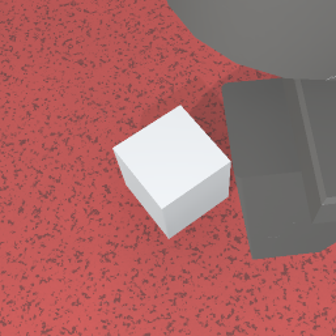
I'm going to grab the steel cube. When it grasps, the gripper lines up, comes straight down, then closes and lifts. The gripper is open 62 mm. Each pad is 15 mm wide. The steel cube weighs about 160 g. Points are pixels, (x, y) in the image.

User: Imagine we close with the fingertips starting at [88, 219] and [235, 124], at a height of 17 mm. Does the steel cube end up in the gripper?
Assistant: Yes
